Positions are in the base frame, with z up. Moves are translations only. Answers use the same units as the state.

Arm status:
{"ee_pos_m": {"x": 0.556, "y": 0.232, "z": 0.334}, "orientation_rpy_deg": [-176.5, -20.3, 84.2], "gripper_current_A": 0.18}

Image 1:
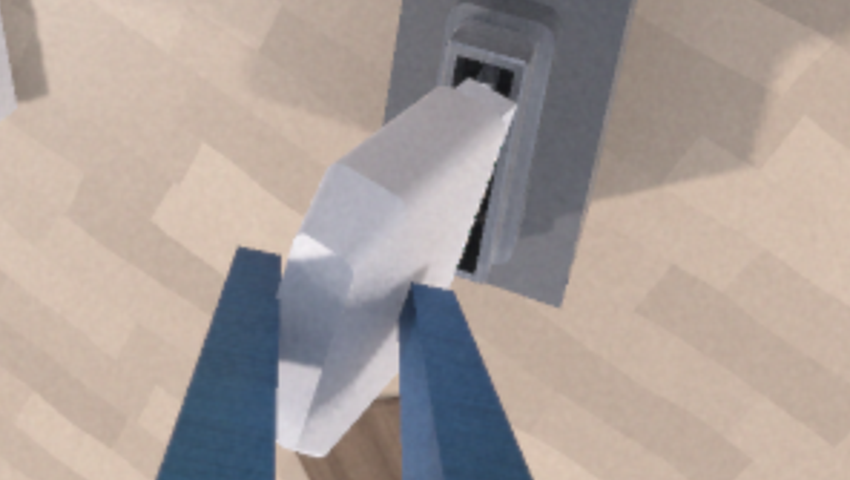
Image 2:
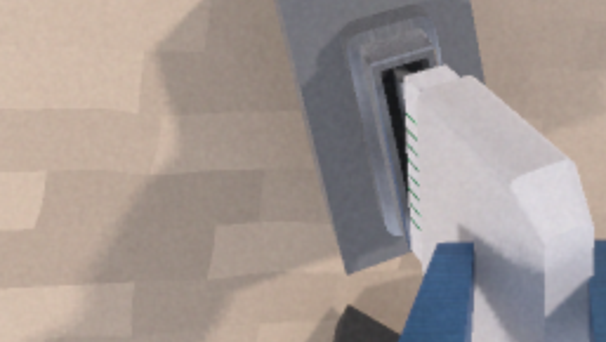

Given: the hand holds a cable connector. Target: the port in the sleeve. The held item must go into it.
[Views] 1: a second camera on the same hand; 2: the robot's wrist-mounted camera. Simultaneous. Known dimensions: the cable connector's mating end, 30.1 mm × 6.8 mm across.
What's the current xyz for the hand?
{"x": 0.556, "y": 0.232, "z": 0.334}

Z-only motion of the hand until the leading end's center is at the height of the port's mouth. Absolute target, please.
{"x": 0.556, "y": 0.232, "z": 0.330}

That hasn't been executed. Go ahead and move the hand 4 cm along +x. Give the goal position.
{"x": 0.596, "y": 0.232, "z": 0.334}
